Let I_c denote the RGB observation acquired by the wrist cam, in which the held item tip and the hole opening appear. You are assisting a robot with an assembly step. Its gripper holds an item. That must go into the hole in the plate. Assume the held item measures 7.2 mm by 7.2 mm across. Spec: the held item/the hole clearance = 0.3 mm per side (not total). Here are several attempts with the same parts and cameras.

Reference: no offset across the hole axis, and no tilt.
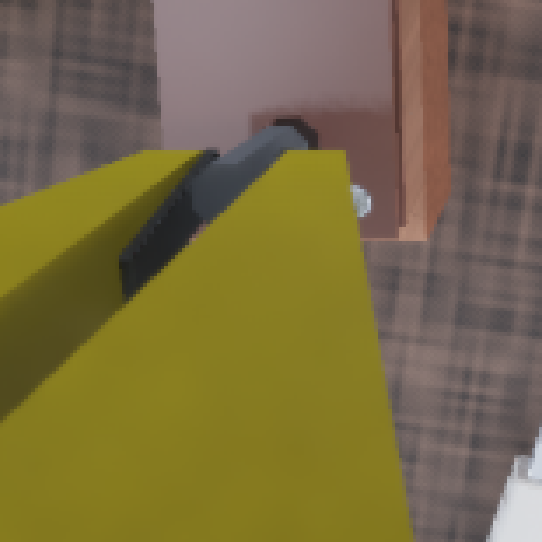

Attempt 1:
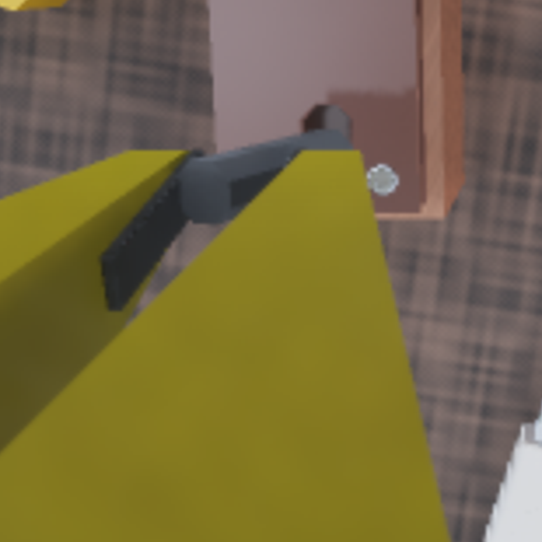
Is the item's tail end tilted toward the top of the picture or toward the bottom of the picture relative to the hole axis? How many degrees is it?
0°

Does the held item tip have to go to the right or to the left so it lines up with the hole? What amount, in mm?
Left, 6.6 mm

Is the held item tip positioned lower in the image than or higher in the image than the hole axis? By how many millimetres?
Higher, 0.5 mm

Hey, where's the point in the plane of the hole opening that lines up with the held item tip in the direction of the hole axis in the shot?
(369,127)

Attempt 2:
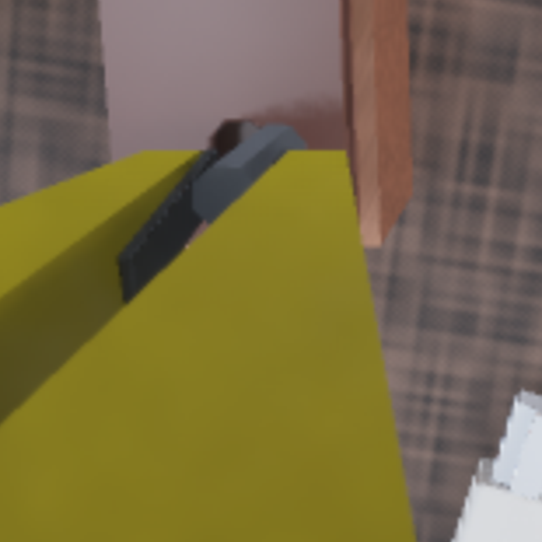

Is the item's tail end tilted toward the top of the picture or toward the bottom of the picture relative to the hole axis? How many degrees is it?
Down, 1°

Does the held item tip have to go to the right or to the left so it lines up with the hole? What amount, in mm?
Left, 5.9 mm

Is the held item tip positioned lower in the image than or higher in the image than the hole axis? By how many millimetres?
Higher, 0.4 mm

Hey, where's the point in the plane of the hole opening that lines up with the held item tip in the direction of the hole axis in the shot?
(283,147)

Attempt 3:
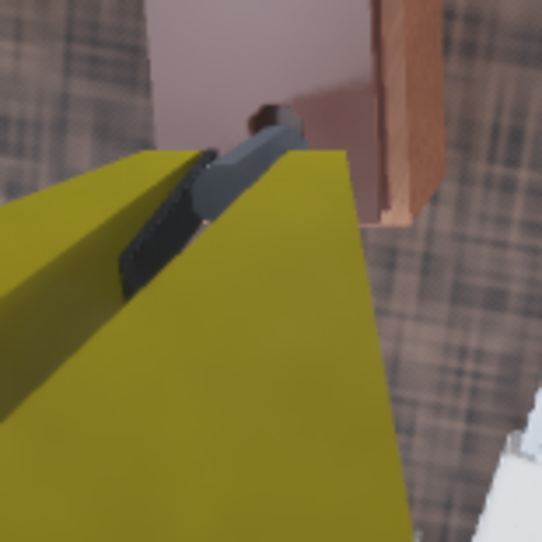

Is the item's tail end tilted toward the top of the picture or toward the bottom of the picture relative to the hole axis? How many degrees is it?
Up, 1°

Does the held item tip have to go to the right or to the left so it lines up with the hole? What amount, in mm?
Left, 4.1 mm

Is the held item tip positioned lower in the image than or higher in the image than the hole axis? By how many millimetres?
Lower, 0.4 mm

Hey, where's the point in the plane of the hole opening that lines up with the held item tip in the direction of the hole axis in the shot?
(304,136)

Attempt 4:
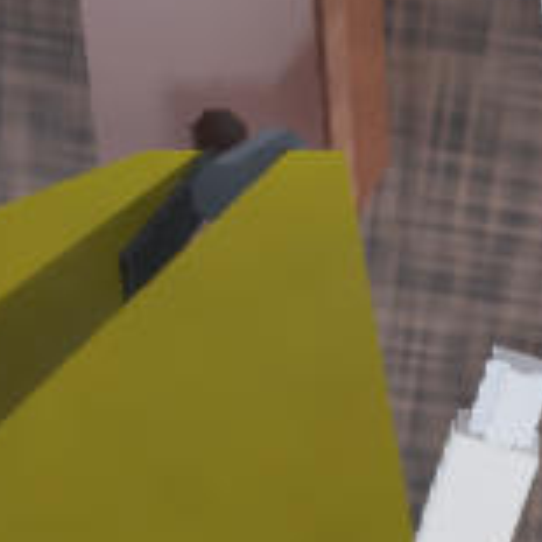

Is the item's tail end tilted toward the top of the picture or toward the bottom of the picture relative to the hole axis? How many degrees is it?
Up, 6°

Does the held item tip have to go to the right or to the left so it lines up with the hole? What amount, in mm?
Left, 11.1 mm

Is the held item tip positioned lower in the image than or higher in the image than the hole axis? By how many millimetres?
Higher, 0.5 mm

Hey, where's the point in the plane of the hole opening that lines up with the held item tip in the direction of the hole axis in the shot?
(298,133)

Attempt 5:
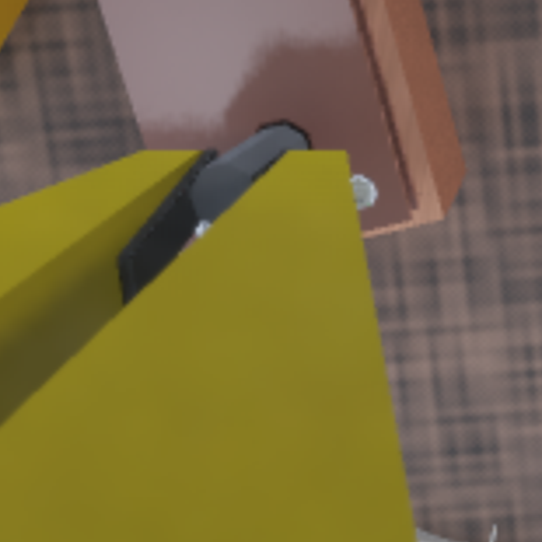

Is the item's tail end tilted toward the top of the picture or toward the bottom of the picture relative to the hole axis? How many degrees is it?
0°

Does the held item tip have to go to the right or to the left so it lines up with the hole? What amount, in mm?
0.0 mm

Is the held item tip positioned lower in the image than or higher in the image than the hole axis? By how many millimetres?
Lower, 0.2 mm

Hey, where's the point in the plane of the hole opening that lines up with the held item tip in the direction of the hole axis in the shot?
(281,153)
